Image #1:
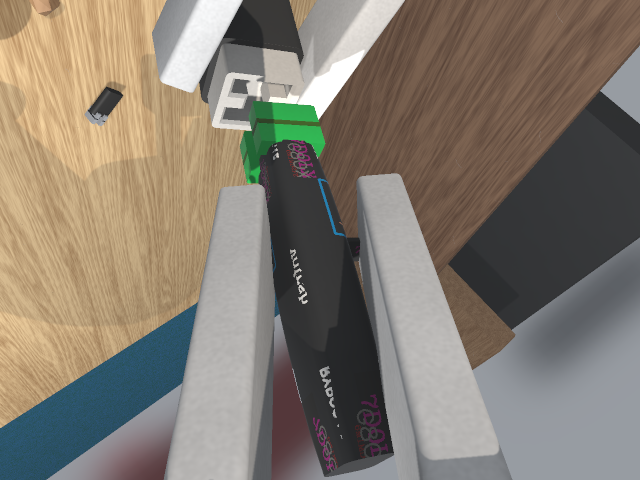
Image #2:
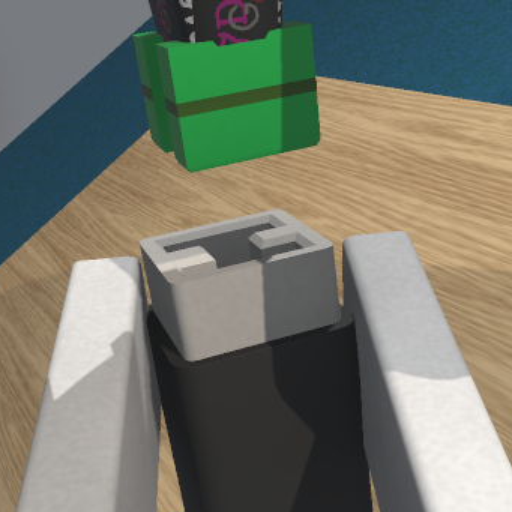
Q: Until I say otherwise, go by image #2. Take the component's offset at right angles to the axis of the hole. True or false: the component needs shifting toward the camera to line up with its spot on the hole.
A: False

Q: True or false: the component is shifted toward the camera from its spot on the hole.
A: True

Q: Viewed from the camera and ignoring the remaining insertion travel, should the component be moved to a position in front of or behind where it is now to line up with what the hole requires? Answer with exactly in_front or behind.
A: behind

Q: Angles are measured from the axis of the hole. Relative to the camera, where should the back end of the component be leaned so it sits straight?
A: Away from the camera

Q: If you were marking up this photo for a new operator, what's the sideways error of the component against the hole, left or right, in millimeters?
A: Right, 2 mm

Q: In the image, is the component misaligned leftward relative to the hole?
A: No

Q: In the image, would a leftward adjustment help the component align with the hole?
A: Yes
